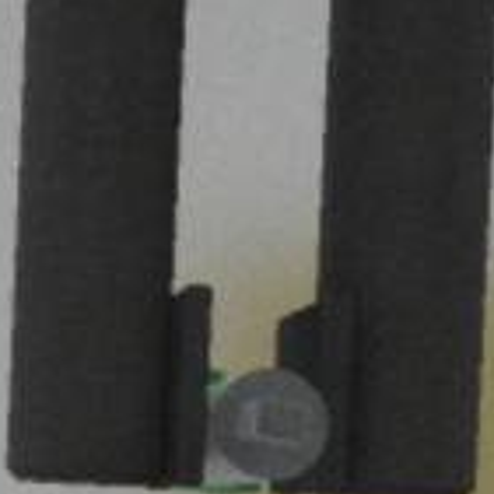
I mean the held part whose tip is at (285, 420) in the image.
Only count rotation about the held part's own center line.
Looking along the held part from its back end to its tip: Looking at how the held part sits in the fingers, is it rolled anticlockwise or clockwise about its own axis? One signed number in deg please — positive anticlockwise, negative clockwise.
9
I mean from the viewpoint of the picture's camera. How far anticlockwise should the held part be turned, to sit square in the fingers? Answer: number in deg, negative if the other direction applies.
9
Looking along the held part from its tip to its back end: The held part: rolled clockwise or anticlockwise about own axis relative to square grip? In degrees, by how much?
Clockwise, 9 deg
